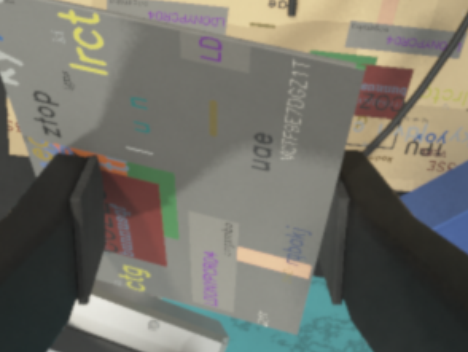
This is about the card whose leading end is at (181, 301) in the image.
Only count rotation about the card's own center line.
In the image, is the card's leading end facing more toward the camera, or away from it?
Away
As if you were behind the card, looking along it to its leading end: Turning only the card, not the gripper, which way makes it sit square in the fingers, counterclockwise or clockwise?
Counterclockwise
